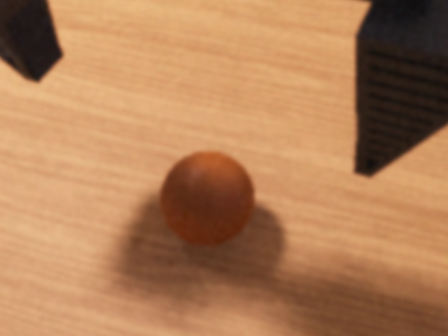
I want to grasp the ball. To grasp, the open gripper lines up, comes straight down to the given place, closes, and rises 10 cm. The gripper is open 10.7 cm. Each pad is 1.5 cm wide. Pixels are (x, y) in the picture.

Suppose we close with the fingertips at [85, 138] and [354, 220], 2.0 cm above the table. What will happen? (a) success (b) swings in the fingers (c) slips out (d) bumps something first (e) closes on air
a
